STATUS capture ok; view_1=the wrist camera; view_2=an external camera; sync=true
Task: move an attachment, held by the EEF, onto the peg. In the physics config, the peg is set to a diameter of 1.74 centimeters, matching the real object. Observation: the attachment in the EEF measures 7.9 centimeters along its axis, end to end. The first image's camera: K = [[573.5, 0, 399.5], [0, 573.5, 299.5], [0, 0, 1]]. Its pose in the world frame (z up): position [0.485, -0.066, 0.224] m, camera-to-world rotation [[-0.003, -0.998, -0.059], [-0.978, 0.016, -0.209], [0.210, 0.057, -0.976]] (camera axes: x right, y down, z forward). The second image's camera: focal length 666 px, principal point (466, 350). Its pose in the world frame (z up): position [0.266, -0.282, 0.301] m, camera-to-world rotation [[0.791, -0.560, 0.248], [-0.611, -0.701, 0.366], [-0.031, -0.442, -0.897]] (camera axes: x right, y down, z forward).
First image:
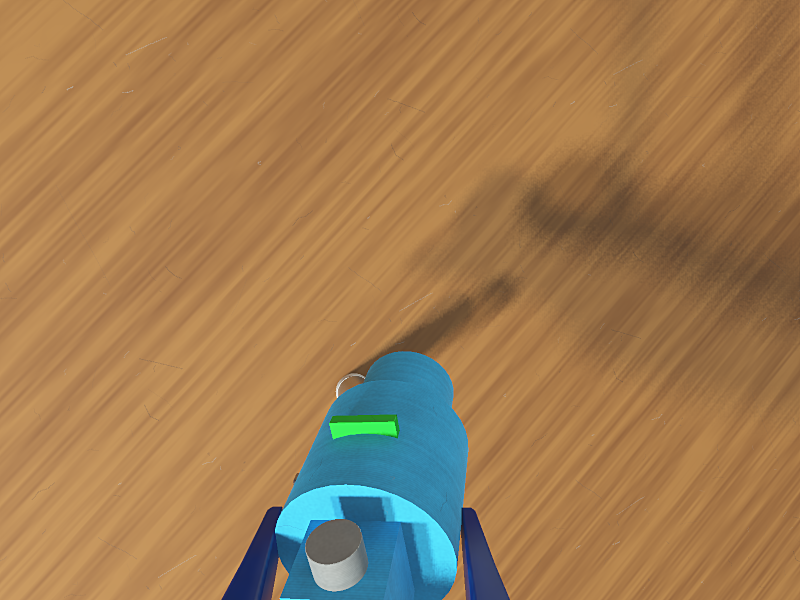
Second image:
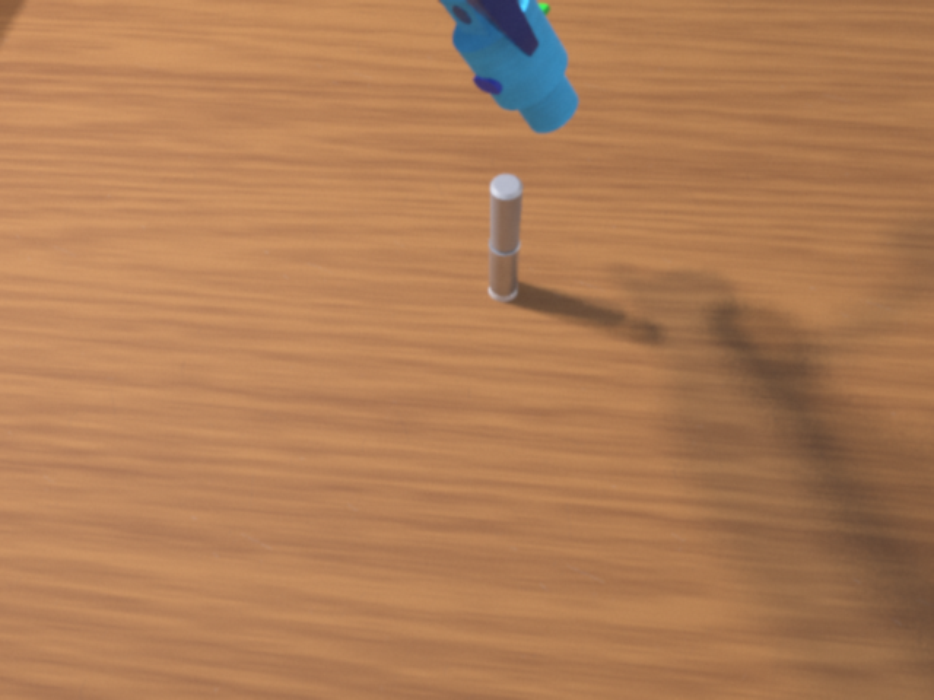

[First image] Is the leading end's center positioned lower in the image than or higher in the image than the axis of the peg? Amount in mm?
29.9 mm higher
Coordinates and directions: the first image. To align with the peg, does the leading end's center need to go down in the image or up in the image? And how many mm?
29.9 mm down
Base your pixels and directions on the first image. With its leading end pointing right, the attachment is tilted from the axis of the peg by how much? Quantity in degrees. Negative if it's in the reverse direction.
+21
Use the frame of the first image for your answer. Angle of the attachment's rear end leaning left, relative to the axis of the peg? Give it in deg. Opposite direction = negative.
+21
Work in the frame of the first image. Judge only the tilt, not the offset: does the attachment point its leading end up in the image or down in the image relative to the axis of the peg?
Up
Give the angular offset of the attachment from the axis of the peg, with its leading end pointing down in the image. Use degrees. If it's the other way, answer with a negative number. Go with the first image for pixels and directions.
-22
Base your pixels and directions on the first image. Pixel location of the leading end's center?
(408, 389)
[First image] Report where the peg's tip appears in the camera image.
(392, 453)
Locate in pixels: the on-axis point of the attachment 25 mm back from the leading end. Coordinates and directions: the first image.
(394, 443)
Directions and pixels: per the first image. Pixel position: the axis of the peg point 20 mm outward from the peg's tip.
(404, 473)
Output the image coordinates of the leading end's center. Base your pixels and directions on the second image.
(553, 111)
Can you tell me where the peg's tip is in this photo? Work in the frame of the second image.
(506, 184)
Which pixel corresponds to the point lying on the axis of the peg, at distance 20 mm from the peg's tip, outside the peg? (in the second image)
(507, 157)
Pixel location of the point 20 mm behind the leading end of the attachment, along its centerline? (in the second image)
(534, 83)
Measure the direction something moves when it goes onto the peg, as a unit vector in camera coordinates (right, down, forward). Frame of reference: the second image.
[0.03, 0.44, 0.90]
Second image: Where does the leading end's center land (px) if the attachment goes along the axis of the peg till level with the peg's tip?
(548, 155)
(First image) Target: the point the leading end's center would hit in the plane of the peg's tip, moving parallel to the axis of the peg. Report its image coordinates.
(389, 371)
